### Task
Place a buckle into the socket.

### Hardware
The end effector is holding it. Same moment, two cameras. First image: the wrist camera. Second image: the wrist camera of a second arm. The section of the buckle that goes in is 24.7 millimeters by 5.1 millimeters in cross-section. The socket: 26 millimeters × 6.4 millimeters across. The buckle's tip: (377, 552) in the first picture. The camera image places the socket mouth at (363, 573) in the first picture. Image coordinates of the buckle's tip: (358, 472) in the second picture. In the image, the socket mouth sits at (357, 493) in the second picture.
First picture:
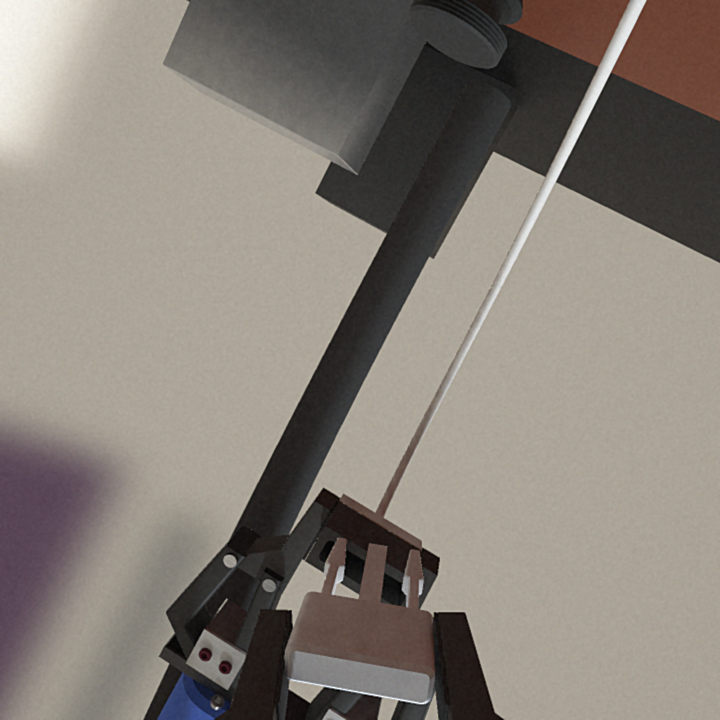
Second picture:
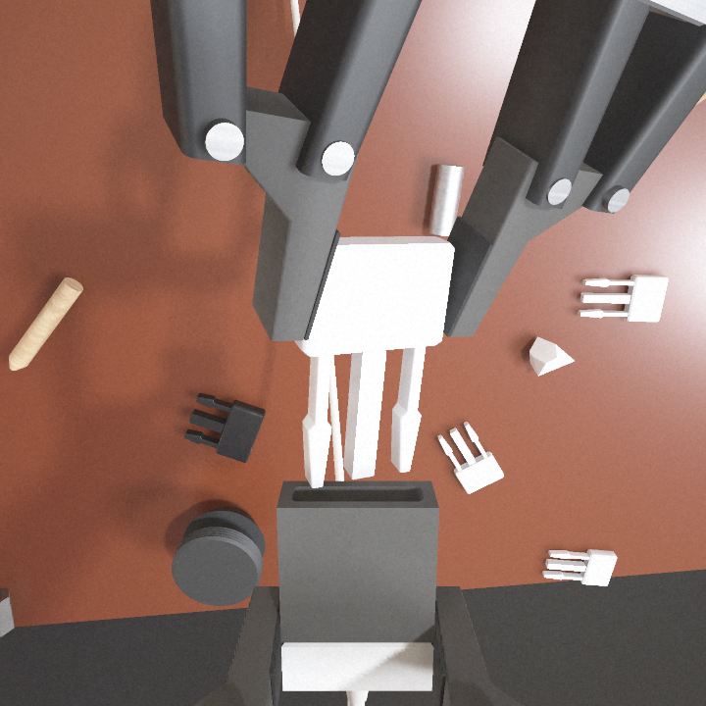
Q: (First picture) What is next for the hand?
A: Swing the buckle's rear end 9.5 deg toward the camera, pivoting on its tip. Twist it 22.2 deg clockwise, as seen from its rear end. Shift the buckle 2.4 mm left and 6.7 mm away from the camera. Then slide it straight in.
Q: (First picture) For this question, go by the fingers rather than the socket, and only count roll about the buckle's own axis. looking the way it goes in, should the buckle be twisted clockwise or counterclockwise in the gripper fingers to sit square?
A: counterclockwise
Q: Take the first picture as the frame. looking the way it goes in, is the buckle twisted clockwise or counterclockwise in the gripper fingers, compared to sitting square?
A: clockwise
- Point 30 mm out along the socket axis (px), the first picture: (352, 620)
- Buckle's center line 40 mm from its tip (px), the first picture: (362, 645)
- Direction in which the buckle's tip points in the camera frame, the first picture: [0.10, -0.16, 0.98]
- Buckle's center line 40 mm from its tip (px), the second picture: (374, 290)
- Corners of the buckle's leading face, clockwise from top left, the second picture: (304, 474), (400, 458), (410, 471), (312, 488)
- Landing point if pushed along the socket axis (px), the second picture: (358, 477)
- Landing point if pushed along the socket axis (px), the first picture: (377, 551)
